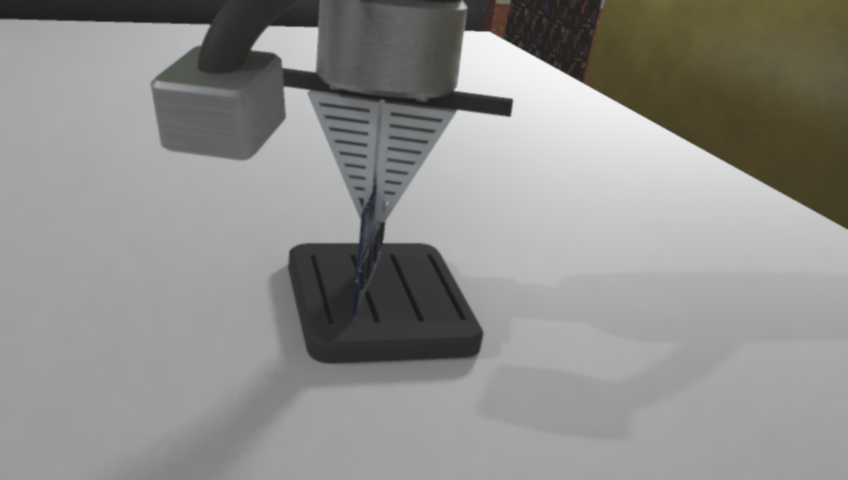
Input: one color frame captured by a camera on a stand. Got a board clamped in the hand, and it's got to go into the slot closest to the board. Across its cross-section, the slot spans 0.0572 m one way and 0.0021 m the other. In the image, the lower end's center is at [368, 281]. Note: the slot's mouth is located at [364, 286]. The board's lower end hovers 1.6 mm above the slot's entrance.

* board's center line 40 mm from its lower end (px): [375, 201]
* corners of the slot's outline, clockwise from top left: [350, 255], [354, 255], [379, 321], [374, 321]
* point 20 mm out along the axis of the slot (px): [369, 247]
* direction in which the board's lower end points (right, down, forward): [-0.11, 0.88, 0.47]
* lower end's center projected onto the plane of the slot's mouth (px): [368, 284]
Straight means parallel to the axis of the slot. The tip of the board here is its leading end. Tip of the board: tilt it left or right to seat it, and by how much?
Left by 2°
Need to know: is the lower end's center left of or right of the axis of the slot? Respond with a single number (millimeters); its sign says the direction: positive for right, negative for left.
1.6
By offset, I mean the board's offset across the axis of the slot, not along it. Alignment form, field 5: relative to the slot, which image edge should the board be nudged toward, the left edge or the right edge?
Left edge
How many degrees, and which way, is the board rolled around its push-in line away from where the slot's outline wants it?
23° clockwise.
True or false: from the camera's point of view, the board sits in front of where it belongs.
False
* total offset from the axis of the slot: 2.7 mm
